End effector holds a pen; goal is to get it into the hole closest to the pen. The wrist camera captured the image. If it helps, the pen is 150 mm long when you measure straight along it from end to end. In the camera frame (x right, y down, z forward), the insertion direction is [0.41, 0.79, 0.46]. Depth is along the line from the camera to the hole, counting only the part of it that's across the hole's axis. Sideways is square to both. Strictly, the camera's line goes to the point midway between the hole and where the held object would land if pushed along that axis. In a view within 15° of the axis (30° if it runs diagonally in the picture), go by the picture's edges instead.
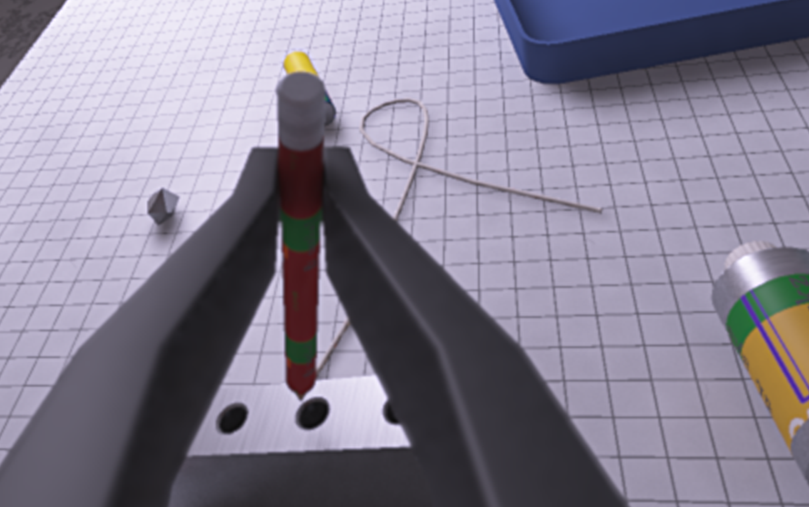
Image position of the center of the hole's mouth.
[312, 413]
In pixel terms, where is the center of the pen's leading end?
[300, 400]
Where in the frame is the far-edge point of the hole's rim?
[305, 403]
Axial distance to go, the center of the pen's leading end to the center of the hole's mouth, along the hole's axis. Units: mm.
6.5 mm
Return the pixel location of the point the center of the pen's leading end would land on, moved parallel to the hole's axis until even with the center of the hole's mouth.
[308, 412]
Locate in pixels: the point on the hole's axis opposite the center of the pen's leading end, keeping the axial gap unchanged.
[304, 401]
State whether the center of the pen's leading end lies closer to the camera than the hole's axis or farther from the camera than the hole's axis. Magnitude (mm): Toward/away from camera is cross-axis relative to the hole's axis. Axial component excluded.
1.3 mm farther
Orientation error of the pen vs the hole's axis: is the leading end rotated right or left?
Left
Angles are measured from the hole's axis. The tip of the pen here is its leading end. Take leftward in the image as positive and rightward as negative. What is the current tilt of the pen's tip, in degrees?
12.8°
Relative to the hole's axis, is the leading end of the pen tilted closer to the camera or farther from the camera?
Farther
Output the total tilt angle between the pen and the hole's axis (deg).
29.2
